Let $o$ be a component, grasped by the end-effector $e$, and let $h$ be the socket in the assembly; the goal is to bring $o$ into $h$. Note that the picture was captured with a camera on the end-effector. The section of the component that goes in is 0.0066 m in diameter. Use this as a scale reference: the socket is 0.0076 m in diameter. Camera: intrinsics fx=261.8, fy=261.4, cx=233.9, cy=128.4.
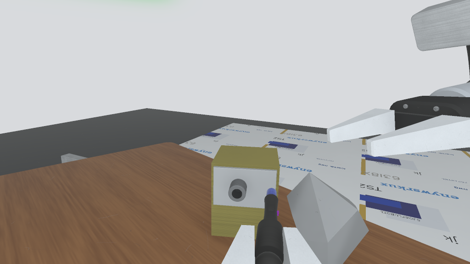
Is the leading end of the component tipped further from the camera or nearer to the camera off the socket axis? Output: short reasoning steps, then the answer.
Leading end at [271, 191]
50 mm back along its center line: [269, 241]
If it were straight, that would be at [274, 238]
The difference has a component of 4.3 px further from the camera
At about 1.77 px/mm, that's 4.3 / 1.77 = 2.4 mm
Its rear end leans asin(2.4 / 50) = 3° that way, so its leading end points nearer to the camera
Final answer: nearer
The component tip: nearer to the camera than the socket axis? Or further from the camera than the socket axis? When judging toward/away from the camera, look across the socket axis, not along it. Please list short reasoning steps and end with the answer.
Leading end at [271, 191], socket at [236, 193]
Gap along the axis ≈ 6.0 mm
Pushed straight in, it lands at [271, 187]
Its miss has a component of 9.7 px nearer to the camera
Scale that way ≈ 1.3 px/mm
Offset = 9.7 / 1.3 = 7.5 mm
Final answer: nearer
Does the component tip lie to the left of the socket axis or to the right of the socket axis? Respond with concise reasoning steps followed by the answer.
Leading end at [271, 191], socket at [236, 193]
Gap along the axis ≈ 6.0 mm
Pushed straight in, it lands at [271, 187]
Its miss has a component of 33.9 px to the right
Scale that way ≈ 1.42 px/mm
Offset = 33.9 / 1.42 = 23.9 mm
Final answer: right
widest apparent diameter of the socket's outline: 11 px
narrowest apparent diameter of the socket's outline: 10 px
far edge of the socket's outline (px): [236, 198]
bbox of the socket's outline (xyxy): [231, 189, 242, 198]
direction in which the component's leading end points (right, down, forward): [0.16, -0.27, 0.95]
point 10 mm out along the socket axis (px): [235, 200]
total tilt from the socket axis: 4 degrees
